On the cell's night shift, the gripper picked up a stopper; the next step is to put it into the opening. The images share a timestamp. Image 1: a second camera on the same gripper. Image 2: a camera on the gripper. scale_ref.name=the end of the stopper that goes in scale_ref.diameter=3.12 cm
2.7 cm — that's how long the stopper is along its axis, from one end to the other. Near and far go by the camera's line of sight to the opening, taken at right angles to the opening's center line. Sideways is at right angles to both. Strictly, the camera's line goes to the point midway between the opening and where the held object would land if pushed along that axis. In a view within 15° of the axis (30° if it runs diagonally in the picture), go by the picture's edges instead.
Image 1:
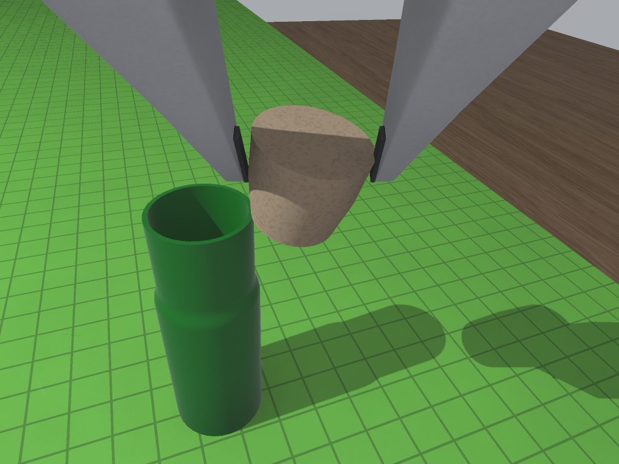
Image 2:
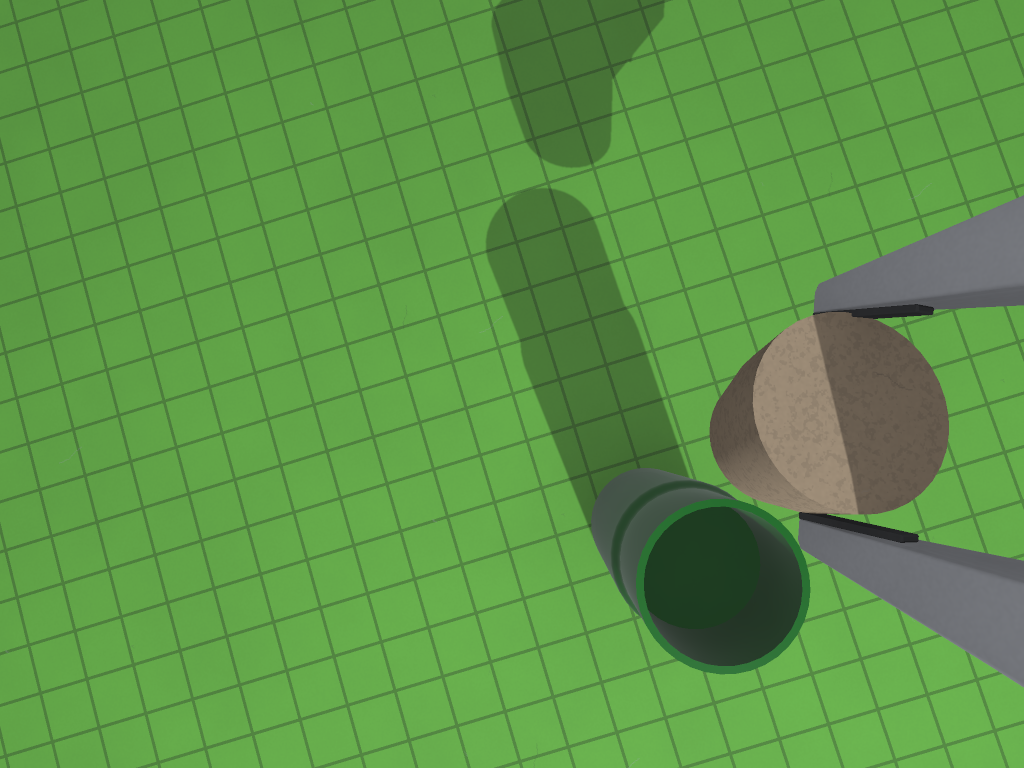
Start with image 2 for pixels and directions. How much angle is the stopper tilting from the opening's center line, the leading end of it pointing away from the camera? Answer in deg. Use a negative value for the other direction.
-5
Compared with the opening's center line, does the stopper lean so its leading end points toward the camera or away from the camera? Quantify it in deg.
5° toward
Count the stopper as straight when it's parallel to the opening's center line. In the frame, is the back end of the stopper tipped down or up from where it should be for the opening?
up
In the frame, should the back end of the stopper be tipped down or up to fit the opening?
down
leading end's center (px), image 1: (293, 215)
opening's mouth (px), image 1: (198, 211)
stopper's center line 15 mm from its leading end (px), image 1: (304, 176)
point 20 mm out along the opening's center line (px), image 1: (192, 154)
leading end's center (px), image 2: (772, 437)
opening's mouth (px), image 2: (722, 585)
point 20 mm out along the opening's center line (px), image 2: (752, 609)
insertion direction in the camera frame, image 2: [0.04, 0.07, 1.00]
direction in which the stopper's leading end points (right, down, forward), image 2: [-0.11, 0.23, 0.97]
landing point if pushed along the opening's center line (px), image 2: (765, 437)
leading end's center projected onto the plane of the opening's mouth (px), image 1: (293, 228)
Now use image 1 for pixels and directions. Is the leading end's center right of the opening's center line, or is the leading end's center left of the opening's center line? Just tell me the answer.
right
